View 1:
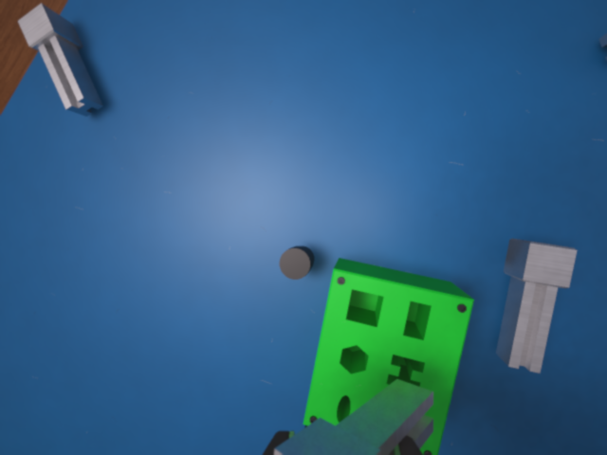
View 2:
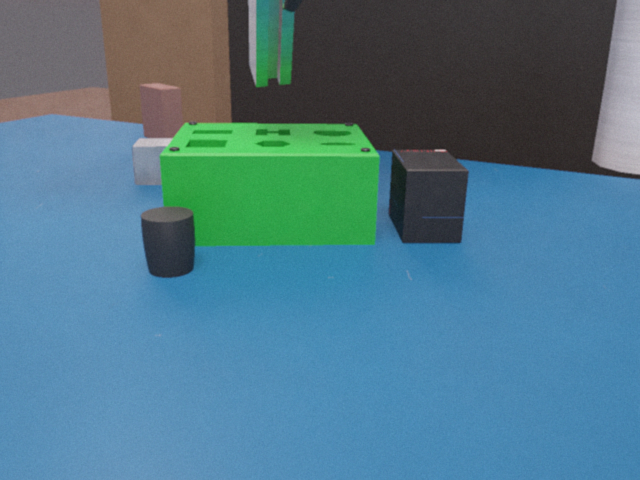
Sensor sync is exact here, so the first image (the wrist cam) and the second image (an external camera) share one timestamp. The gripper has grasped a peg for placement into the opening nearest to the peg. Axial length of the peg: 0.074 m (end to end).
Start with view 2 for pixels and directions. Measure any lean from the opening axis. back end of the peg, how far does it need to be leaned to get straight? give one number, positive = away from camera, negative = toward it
+33°
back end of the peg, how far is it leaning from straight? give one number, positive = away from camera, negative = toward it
-33°
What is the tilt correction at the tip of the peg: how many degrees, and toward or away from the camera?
33° toward the camera
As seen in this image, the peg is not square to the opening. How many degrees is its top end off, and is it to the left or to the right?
2 degrees, to the right
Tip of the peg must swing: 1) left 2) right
2
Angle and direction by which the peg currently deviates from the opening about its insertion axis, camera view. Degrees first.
12° counterclockwise
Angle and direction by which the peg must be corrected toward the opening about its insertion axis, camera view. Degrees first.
12° clockwise
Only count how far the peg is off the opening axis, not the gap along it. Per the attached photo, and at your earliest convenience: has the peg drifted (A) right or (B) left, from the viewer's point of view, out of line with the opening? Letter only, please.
B
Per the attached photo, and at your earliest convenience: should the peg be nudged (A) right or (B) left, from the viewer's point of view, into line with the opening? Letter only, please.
A
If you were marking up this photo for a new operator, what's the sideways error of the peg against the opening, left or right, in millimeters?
Left, 1.2 mm
